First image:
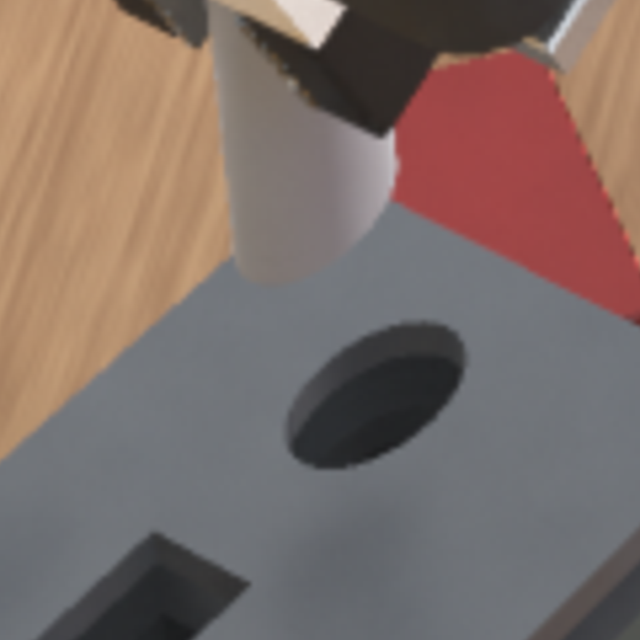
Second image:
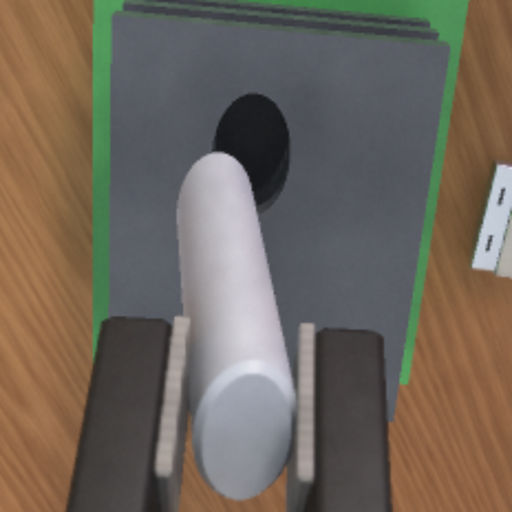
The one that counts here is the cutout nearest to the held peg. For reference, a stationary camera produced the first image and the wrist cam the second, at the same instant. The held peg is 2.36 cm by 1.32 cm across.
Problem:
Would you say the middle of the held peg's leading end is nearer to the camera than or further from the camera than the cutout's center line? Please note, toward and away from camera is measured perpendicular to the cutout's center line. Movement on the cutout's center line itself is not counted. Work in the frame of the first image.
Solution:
further
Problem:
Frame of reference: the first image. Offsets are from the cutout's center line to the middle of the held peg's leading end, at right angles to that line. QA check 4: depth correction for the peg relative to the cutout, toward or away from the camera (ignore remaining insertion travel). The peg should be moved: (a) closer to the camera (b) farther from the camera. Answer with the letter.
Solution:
a
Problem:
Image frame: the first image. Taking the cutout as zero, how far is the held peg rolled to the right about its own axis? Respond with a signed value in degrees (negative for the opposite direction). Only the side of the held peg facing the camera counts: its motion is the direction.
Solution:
0
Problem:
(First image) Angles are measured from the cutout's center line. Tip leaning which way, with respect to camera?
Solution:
Away from the camera.
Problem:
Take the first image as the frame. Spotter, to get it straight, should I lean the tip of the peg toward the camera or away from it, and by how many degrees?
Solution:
Toward the camera, 12°
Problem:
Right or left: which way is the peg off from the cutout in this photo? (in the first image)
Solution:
It's off to the left.
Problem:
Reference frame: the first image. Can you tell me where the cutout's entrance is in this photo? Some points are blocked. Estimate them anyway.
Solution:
[376, 394]
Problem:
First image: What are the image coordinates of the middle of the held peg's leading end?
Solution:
[316, 213]
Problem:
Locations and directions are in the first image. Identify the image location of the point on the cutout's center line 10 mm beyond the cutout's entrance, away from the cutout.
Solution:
[371, 333]
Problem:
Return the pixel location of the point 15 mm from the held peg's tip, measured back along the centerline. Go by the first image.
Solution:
[309, 136]
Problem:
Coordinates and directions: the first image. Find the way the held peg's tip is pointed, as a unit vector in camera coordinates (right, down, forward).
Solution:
[-0.09, 0.59, 0.80]
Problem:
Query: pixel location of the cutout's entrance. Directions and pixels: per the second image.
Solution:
[251, 156]
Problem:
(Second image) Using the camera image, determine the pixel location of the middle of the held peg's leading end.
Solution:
[214, 210]
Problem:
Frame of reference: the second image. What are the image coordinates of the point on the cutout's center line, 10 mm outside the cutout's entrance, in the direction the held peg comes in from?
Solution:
[249, 173]
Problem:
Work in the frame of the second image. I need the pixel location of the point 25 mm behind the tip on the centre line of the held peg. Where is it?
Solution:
[226, 294]
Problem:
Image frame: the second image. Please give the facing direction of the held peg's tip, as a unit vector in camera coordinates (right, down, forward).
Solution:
[-0.18, -0.53, 0.83]
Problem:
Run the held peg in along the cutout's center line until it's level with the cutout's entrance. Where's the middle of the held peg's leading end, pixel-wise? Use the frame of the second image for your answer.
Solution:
[223, 160]
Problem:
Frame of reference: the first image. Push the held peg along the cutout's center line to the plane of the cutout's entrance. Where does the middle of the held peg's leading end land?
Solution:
[330, 381]
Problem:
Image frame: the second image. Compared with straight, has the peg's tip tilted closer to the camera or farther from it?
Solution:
Closer to the camera.
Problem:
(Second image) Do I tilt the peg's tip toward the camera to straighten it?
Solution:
No.
